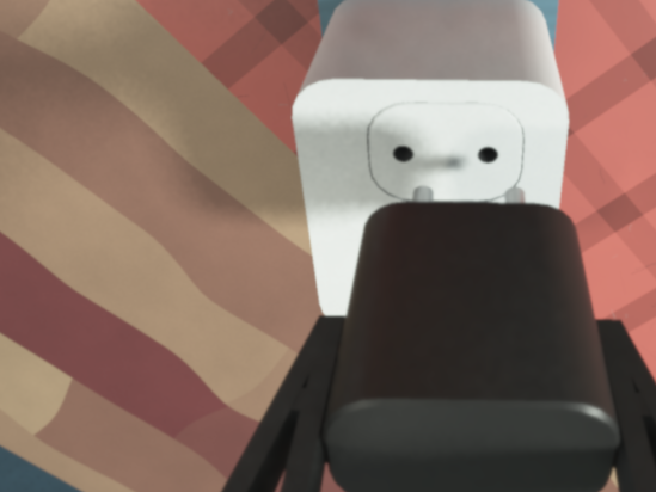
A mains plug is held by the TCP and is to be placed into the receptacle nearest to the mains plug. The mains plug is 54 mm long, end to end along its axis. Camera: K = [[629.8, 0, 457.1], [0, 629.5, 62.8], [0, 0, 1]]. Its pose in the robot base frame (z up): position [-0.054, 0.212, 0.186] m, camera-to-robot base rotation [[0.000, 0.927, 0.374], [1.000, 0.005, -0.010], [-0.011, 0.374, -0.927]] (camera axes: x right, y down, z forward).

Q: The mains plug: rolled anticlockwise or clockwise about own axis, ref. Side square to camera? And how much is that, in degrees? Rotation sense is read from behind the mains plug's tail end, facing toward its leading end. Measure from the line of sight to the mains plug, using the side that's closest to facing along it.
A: 1 deg clockwise

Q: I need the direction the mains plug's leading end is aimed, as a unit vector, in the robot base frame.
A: [-0.13, 0.00, -0.99]

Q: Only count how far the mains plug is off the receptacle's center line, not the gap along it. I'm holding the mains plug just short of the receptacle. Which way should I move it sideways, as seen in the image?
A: Left.

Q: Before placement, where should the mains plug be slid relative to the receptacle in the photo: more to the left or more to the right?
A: It should be slid more to the left.

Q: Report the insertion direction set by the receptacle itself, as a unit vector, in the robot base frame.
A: [-0.13, 0.00, -0.99]

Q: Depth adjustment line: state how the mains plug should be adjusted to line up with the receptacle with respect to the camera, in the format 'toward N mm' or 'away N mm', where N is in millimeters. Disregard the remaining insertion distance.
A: toward 0.9 mm

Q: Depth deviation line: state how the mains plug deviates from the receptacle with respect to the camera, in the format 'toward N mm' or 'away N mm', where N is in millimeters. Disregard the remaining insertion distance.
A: away 0.9 mm

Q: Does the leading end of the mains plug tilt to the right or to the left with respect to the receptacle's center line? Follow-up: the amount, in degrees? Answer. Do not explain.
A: 0 deg

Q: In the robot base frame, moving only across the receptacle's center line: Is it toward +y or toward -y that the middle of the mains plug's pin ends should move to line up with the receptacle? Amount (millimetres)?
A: 5.2 mm -y

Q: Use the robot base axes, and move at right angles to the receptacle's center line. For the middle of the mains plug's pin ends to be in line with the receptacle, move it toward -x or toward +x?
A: -x

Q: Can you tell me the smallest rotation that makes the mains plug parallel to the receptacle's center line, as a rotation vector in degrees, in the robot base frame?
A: [0, 0, 0]
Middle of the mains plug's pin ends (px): (469, 192)
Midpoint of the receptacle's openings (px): (445, 154)
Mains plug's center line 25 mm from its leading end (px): (469, 288)
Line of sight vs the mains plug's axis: 41 deg
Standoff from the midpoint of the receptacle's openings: 11.6 mm
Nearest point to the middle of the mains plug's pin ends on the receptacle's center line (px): (443, 188)
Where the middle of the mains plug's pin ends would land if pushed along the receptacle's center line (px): (468, 158)
